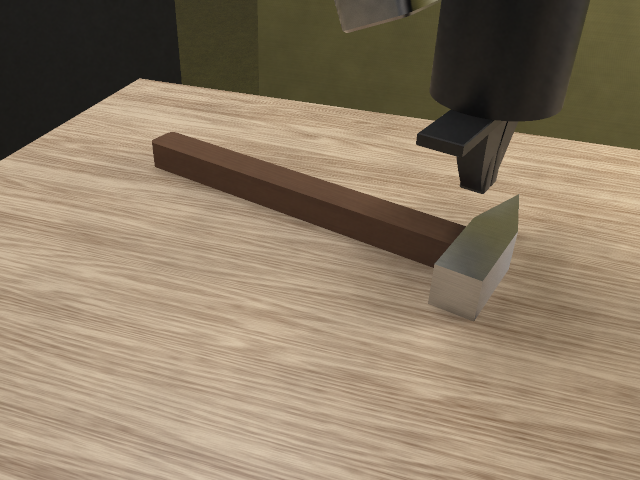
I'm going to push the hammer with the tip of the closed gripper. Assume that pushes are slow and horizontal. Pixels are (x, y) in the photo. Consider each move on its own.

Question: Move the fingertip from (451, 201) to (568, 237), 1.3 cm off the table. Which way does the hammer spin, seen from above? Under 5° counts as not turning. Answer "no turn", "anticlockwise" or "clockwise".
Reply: clockwise

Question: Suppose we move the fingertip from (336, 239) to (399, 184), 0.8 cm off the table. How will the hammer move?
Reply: It slides, and turns clockwise by about 50° (seen from above).

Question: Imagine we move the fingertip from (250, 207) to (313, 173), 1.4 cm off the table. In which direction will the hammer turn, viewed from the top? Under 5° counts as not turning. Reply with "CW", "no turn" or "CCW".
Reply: CW

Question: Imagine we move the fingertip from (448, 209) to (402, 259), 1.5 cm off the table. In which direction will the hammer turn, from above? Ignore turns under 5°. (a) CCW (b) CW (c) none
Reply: a

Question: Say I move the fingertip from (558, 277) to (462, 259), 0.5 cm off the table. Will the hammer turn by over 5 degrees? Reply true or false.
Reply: false

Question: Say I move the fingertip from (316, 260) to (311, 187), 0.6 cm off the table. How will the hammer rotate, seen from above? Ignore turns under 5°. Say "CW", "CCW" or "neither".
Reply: CW

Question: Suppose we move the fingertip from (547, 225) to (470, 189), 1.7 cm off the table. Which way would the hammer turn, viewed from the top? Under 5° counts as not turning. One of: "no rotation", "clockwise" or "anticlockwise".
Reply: anticlockwise

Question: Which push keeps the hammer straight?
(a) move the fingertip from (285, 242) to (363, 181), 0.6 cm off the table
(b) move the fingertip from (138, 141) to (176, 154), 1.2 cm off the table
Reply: (b)

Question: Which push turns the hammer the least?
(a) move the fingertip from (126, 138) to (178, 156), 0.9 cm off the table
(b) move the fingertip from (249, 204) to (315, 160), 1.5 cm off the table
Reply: (a)
